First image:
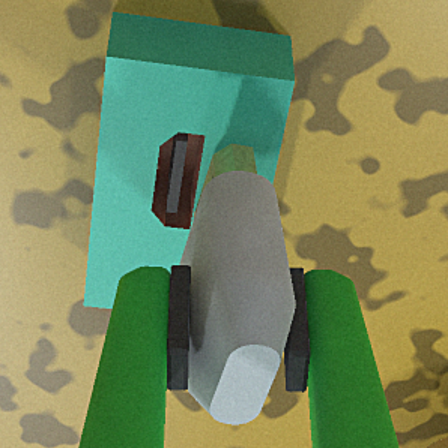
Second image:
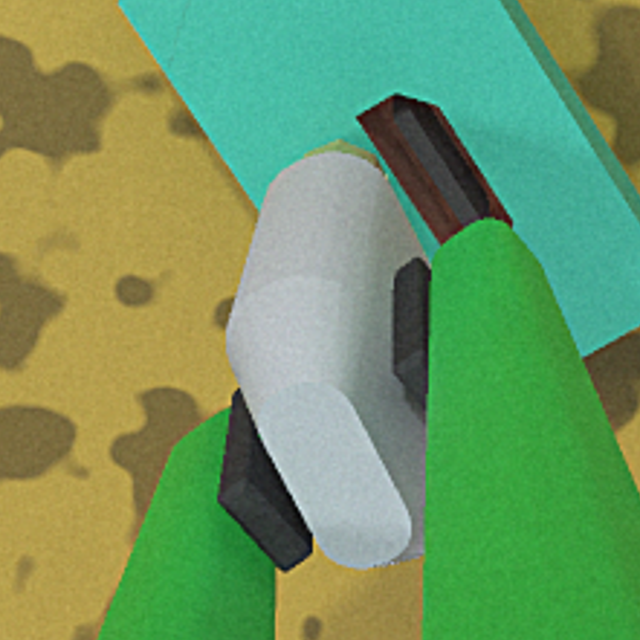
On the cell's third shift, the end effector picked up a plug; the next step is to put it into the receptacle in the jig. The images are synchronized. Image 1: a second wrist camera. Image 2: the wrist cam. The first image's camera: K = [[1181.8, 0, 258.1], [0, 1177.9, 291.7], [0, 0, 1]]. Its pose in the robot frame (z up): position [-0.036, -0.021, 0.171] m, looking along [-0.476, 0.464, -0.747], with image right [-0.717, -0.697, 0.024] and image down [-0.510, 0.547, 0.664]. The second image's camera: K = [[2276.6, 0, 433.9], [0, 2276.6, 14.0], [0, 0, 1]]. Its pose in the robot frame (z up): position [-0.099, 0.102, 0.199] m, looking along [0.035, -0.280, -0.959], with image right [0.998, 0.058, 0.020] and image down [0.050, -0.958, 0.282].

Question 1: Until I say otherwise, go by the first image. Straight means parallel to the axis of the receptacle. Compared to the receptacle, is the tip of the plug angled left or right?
Left.

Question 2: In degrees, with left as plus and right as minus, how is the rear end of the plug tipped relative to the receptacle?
-4°

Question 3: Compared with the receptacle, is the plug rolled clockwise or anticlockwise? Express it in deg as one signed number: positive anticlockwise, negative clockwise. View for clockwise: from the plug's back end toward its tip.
-7

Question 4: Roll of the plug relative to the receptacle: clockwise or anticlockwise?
Clockwise

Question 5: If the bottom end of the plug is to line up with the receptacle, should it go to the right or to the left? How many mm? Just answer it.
5 mm left

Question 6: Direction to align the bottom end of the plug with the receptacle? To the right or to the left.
Left

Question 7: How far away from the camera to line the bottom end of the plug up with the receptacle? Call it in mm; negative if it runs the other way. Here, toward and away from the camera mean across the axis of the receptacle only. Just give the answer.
-1
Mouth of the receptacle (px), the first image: (176, 181)
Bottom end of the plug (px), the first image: (220, 187)
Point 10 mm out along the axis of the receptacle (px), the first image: (174, 231)
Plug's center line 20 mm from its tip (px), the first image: (233, 294)
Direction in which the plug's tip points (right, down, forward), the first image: [-0.10, -0.67, 0.74]
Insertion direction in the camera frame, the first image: [-0.02, -0.66, 0.75]
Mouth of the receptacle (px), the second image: (443, 183)
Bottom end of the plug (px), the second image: (377, 225)
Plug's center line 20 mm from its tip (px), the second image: (355, 358)
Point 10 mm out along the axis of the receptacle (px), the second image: (447, 237)
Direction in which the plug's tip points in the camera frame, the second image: [0.04, -0.32, 0.95]
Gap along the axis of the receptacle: 0 mm
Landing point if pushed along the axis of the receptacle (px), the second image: (377, 223)
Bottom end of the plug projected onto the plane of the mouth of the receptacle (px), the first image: (220, 186)
